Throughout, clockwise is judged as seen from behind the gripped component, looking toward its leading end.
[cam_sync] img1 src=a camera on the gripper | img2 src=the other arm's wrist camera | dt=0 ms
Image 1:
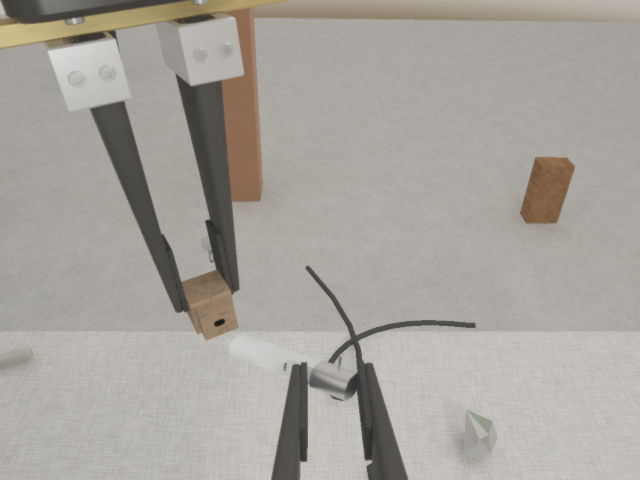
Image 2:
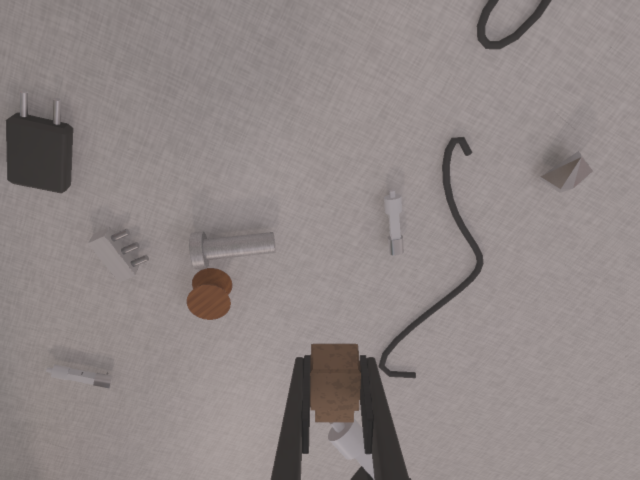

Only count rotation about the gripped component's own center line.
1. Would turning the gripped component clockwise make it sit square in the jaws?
No
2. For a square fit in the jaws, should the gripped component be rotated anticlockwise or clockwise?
Anticlockwise
